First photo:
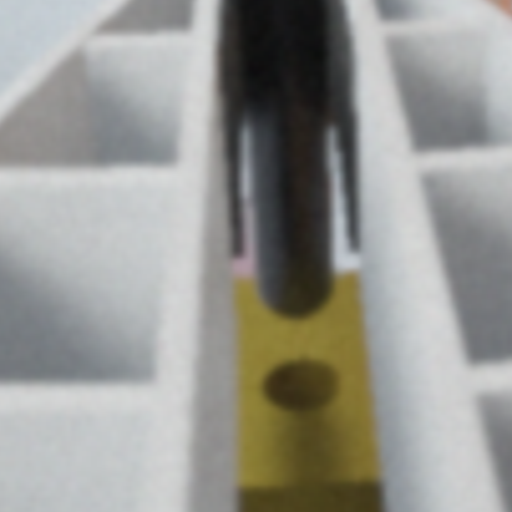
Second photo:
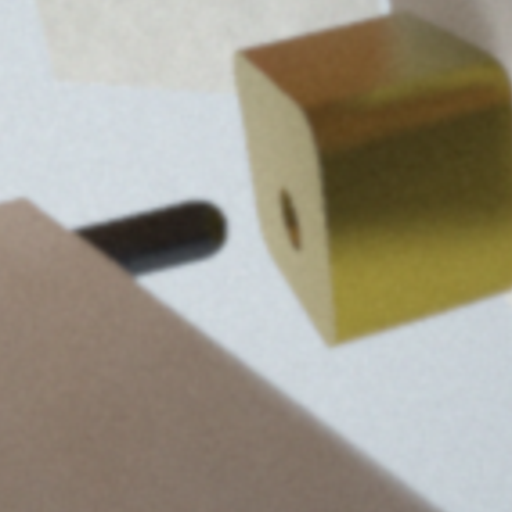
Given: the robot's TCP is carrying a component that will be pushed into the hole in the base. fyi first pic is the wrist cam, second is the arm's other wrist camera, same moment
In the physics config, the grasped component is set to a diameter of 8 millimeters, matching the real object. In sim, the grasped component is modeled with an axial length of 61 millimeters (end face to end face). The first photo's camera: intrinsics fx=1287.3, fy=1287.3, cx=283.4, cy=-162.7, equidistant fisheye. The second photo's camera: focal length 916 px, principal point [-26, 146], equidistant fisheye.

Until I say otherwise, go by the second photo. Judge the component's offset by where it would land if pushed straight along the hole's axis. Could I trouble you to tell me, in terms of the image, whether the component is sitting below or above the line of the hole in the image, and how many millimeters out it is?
Above, 1.6 mm

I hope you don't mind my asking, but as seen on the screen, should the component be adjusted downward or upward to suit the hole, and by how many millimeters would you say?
Downward, 1.6 mm

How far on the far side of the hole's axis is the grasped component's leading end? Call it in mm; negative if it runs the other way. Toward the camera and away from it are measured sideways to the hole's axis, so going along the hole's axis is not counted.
2.9

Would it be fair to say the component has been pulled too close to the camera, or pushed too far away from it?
pushed
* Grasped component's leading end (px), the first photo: [296, 310]
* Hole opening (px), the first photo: [301, 384]
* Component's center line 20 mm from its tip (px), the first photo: [289, 147]
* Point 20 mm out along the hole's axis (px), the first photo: [289, 228]
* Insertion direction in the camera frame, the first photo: [0.06, 0.95, 0.31]
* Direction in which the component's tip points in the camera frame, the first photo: [0.04, 0.94, 0.34]
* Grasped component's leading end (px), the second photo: [227, 222]
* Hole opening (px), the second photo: [290, 219]
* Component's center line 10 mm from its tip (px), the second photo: [150, 241]
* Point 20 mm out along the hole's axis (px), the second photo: [133, 260]
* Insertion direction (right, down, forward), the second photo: [0.97, -0.24, -0.09]
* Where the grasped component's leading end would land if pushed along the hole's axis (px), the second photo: [282, 208]
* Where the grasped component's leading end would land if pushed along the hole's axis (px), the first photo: [300, 363]
